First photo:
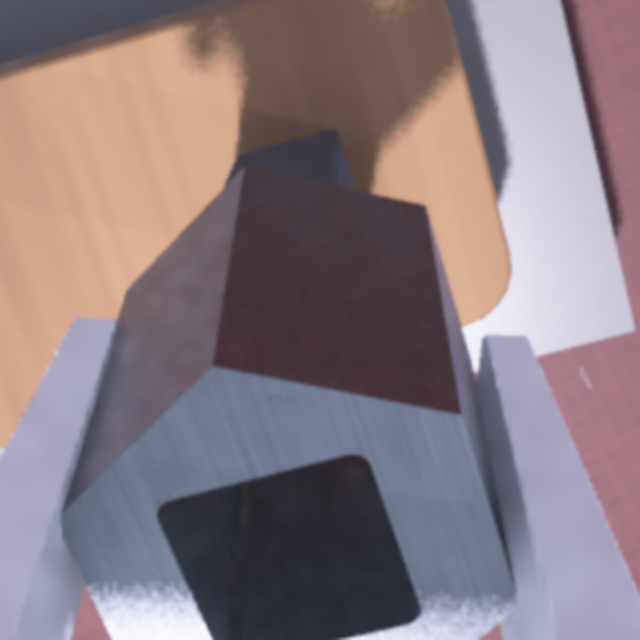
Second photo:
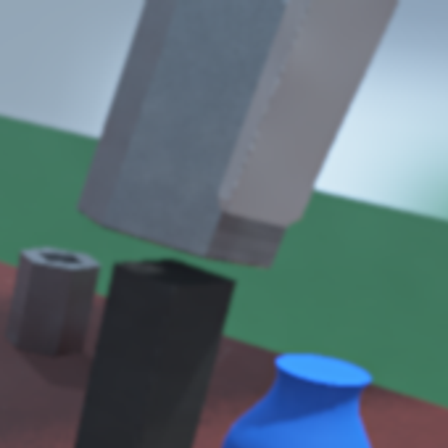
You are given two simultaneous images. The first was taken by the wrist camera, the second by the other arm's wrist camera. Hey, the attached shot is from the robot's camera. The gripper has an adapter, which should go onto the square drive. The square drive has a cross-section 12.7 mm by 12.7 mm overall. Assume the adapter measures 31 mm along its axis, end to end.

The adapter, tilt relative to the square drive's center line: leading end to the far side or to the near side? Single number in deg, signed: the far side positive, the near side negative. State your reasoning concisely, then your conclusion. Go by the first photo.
Leading end at [301, 323]
30 mm back along its center line: [292, 553]
If it were straight, that would be at [282, 486]
The difference has a component of 67.6 px to the far side
At about 14.96 px/mm, that's 67.6 / 14.96 = 4.5 mm
Its tail end leans asin(4.5 / 30) = 9° that way, so its leading end points to the near side
Answer: -9
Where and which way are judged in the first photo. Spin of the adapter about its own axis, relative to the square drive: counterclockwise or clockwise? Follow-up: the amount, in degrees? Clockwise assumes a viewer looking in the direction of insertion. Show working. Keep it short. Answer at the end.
Across its leading end, its midline runs from [158, 362] to [449, 282]
Matched to the square drive, that would run from [157, 360] to [449, 285]
So it's rolled about 1° counterclockwise
Answer: counterclockwise, 1°
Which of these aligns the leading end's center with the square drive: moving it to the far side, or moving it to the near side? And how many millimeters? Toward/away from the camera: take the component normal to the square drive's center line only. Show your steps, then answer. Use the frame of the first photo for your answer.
The first photo: leading end at [301, 323], square drive at [280, 314]
The second photo: leading end at [170, 238], square drive at [174, 271]
Let g be the gap along the axis, d the offset away from the first photo's camera, and s the offset to the right in the first photo
s ≈ 1.9 mm
In the first photo it looks 0.4 mm out along the axis: 0.32 g + 0.95 d - 0.02 s = 0.4
In the second photo it looks 4.3 mm out along the axis: 0.98 g + 0.09 d + 0.19 s = 4.3
Solving: g = 4.1 mm, d = -0.9 mm
Answer: far side, 0.9 mm
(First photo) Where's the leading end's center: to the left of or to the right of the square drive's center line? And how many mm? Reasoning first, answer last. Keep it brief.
Leading end at [301, 323], square drive at [280, 314]
Gap along the axis ≈ 4.1 mm
Pushed straight on, it lands at [303, 307]
Its miss has a component of 22.0 px right
Scale that way ≈ 11.87 px/mm
Offset = 22.0 / 11.87 = 1.9 mm
Answer: right, 1.9 mm
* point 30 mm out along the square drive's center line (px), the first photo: [254, 466]
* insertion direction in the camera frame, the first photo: [0.02, -0.31, 0.95]
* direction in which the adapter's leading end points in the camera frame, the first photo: [0.00, -0.46, 0.89]
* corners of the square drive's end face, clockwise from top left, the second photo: [110, 262], [173, 257], [239, 281], [175, 286]
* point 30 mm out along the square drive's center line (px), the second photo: [229, 42]
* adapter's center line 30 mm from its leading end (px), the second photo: [253, 10]
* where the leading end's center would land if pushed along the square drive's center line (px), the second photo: [163, 268]
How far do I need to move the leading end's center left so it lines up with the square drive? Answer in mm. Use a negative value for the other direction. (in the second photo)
-1.6
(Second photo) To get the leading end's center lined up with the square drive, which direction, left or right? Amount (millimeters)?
right, 1.6 mm
